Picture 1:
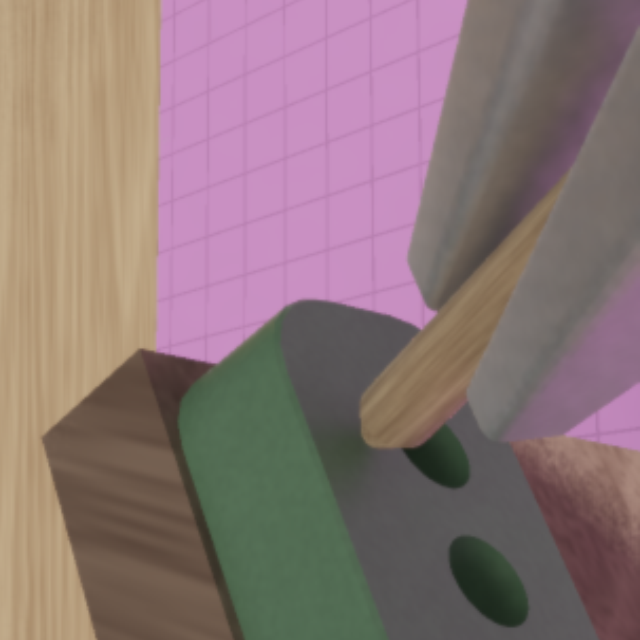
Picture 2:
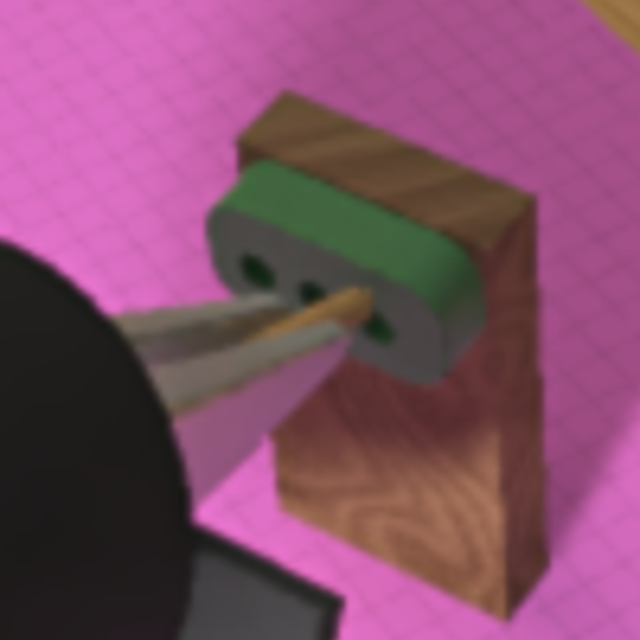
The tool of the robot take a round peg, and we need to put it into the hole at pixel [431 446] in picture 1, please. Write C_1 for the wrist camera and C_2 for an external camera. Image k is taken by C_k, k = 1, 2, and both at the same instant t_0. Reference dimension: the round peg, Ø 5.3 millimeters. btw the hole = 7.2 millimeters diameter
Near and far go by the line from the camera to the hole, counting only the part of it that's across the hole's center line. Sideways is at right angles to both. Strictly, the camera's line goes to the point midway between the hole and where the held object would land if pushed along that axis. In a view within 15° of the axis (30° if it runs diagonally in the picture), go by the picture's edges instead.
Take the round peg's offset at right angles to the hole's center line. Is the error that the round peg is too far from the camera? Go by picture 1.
No
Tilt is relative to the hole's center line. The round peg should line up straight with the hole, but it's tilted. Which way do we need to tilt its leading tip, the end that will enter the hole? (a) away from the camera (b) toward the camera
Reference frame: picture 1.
b
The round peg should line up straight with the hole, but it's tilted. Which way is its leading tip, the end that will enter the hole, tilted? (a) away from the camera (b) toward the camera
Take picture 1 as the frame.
a
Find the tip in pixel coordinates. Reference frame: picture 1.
[376, 435]
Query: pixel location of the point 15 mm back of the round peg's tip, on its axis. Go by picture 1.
[484, 325]
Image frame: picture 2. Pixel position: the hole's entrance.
[375, 326]
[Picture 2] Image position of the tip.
[368, 298]
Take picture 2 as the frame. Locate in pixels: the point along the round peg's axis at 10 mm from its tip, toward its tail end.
[327, 319]
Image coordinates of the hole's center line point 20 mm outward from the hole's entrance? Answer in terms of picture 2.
[300, 413]
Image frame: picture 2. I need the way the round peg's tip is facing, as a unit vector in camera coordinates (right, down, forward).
[0.61, -0.20, 0.77]
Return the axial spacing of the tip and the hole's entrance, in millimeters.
1 mm
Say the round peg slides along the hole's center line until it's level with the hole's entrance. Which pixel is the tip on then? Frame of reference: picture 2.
[370, 296]
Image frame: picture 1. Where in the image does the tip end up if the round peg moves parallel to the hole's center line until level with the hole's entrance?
[370, 439]
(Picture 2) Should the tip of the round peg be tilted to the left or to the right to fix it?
The tip should be tilted to the left.
